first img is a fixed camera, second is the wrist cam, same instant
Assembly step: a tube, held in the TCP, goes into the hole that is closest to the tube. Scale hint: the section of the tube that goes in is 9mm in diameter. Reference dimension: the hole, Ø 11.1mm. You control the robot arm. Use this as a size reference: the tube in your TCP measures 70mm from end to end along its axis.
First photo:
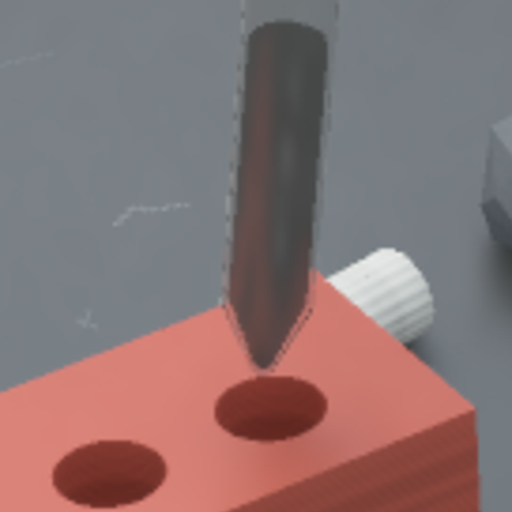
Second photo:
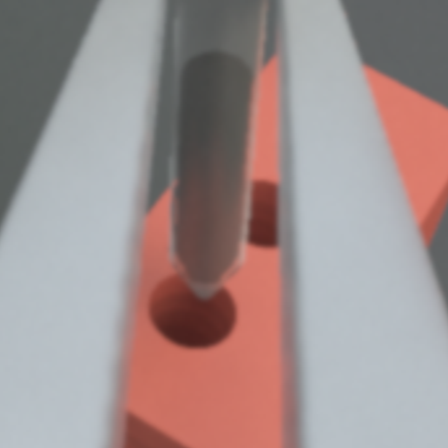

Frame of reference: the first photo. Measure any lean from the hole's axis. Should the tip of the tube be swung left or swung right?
It should be swung right.
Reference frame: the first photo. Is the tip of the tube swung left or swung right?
It's swung left.
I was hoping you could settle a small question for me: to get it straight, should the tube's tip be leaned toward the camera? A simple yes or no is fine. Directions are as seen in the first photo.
Yes
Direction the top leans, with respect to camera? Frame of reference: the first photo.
Toward the camera.
